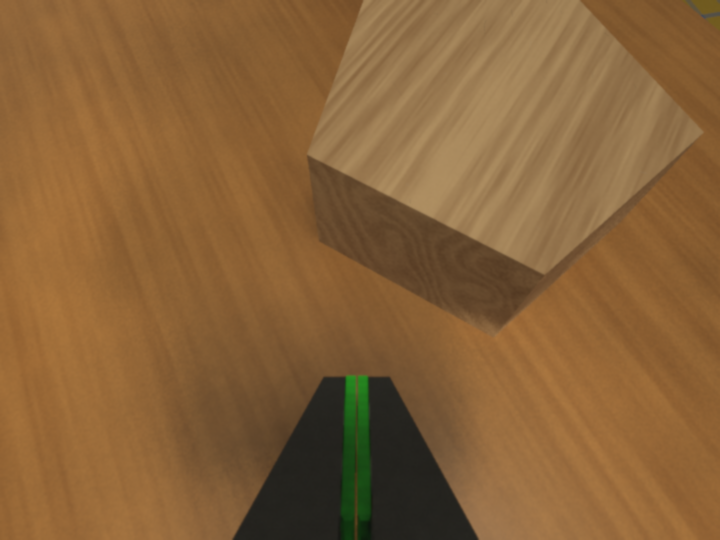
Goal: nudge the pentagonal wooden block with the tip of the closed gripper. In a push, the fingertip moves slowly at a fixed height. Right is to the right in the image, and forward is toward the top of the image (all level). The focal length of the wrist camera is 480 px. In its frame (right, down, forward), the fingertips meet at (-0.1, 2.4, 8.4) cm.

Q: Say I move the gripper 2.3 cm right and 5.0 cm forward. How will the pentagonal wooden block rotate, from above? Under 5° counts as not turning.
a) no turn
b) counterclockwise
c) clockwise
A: a

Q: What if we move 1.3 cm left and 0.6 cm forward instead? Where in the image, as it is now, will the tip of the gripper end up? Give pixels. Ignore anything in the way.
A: (285, 373)

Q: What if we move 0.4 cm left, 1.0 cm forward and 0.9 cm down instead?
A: (336, 364)
